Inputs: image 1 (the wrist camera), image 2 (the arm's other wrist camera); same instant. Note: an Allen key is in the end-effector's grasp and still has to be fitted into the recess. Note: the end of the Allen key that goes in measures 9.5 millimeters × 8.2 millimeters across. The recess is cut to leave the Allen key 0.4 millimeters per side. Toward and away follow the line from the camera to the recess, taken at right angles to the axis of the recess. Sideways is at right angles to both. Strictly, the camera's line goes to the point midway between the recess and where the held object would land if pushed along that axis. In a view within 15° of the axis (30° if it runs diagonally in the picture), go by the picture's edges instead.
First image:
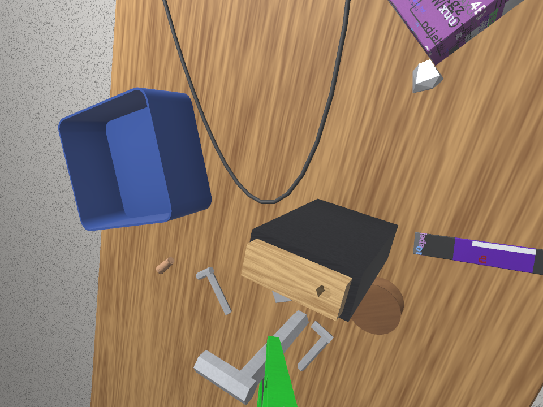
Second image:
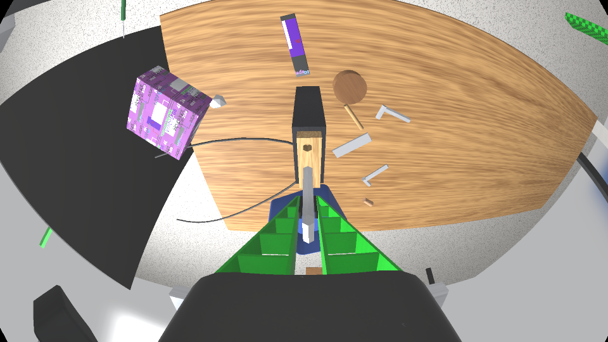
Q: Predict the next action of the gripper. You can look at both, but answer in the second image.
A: It's lined up and straight, so slide it straight in.
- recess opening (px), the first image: (323, 293)
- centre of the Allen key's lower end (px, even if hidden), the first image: (301, 318)
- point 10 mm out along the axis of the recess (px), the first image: (317, 300)
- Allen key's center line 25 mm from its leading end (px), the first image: (279, 343)
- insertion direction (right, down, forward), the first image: [0.49, -0.18, 0.85]
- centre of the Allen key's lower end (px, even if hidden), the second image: (307, 169)
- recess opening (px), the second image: (307, 147)
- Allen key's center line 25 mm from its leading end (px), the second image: (307, 190)
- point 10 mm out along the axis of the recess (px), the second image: (307, 153)
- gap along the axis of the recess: 33 mm
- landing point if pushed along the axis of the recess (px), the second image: (307, 147)
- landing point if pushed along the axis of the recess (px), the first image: (323, 293)
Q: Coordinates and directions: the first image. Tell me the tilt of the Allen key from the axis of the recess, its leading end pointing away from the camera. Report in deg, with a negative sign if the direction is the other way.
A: 0
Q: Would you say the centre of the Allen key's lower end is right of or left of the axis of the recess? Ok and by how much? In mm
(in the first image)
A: 0 mm
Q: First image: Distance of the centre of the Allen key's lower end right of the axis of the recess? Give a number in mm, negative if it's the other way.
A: 0
